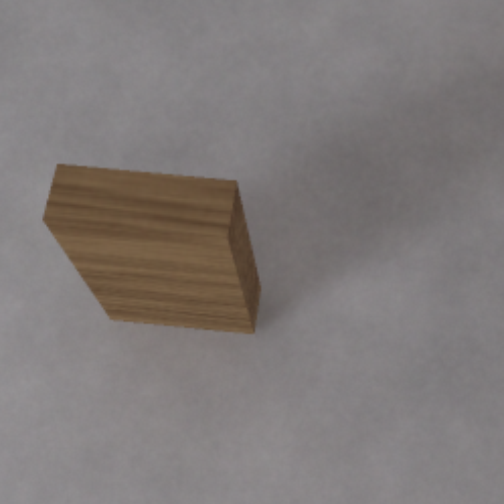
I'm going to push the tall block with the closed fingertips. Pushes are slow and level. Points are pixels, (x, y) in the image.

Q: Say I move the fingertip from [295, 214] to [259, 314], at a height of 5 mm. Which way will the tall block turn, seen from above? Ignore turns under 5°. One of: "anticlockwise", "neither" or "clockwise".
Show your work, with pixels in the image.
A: In the image, it goes mostly down.
The center of mass is at [166, 258]. Projected to the push's height, it's at [185, 300].
The push's line passes right of the center of mass.
Pushing down, right of the center of mass, turns it clockwise.
Answer: clockwise
